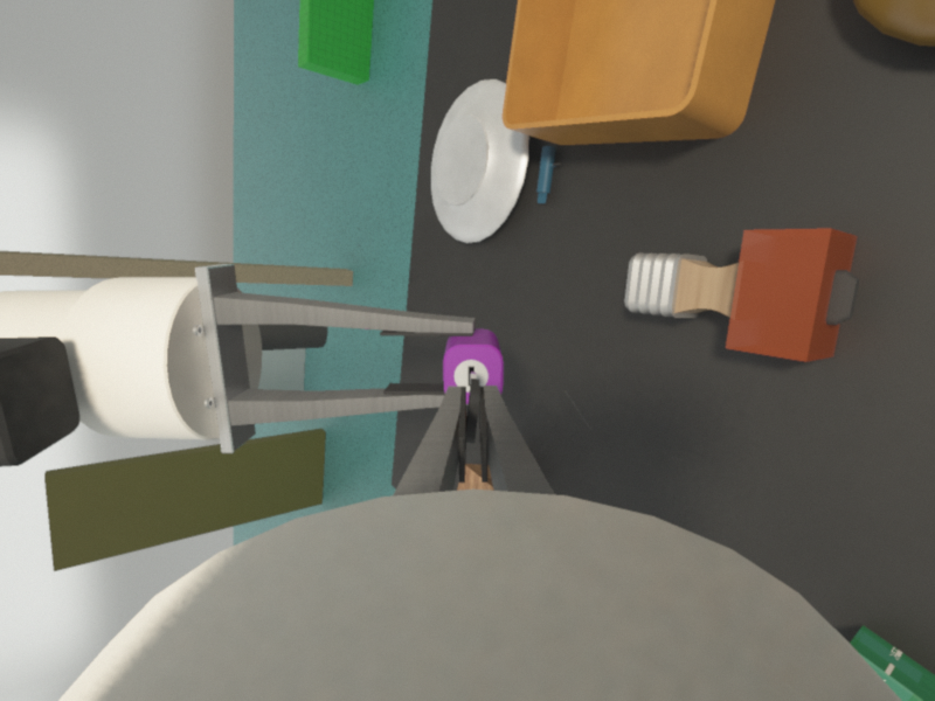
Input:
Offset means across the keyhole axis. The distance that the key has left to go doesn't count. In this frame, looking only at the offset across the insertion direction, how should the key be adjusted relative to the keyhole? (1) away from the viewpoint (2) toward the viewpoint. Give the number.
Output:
1
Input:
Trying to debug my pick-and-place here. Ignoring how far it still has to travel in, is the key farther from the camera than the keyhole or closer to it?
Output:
Closer
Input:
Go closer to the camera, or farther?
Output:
Farther.
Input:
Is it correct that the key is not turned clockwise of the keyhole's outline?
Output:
No
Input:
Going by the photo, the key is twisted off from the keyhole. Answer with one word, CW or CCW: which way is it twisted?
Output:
CW
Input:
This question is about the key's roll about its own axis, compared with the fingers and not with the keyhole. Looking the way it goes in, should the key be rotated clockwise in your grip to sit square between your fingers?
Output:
No
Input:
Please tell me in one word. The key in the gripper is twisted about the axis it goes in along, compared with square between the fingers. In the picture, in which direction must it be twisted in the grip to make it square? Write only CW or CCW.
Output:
CCW
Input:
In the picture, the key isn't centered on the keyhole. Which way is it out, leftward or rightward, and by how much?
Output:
Rightward, 0.7 mm
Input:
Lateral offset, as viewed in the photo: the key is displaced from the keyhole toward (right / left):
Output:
Right
